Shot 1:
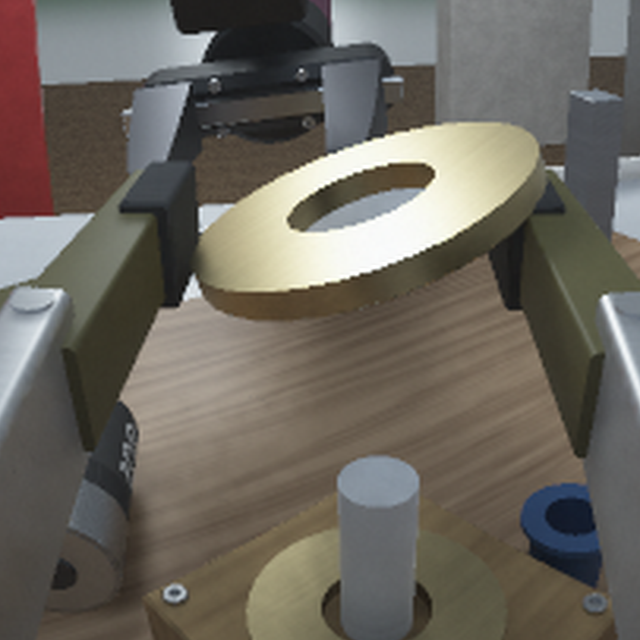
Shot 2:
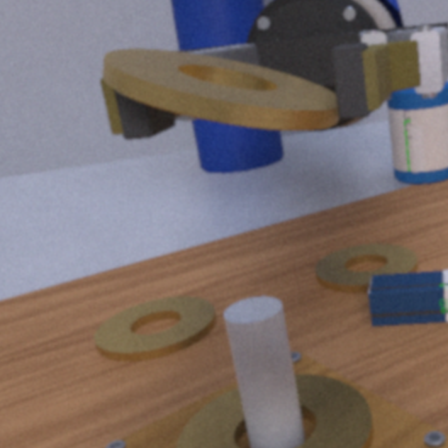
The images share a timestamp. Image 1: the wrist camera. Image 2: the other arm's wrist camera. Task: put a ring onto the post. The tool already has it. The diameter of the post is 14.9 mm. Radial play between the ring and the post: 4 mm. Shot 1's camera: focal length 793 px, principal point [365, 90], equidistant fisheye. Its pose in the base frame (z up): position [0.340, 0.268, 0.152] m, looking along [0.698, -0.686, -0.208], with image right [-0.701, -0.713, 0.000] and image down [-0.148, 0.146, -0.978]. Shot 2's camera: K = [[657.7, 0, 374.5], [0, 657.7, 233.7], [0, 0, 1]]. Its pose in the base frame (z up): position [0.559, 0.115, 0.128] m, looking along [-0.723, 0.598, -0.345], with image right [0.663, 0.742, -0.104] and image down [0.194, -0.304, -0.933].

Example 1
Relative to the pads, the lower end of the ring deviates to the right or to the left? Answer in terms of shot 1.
right

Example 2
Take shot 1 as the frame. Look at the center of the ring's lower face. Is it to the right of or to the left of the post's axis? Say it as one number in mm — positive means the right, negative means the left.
-1.6

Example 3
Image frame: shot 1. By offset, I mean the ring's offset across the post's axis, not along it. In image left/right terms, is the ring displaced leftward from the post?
Yes

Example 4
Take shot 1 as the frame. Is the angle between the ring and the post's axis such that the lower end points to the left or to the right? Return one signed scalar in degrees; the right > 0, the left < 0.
+19

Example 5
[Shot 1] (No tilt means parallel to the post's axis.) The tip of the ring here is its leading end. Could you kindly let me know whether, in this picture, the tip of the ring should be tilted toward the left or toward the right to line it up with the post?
The tip should be tilted toward the left.

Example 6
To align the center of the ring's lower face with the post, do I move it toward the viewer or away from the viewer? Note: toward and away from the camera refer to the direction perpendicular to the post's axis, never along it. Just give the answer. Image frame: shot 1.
away

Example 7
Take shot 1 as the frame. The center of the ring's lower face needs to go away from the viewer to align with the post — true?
yes
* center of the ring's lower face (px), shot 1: [370, 222]
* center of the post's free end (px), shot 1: [378, 480]
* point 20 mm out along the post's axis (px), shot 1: [379, 393]
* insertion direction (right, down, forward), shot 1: [0.00, 0.98, 0.21]
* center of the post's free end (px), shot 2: [253, 309]
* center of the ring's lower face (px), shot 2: [225, 96]
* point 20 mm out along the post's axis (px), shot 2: [239, 236]
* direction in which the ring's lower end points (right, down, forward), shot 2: [-0.22, 0.91, 0.35]
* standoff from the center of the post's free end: 53.4 mm
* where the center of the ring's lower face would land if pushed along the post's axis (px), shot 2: [262, 301]
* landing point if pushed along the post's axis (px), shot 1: [369, 496]
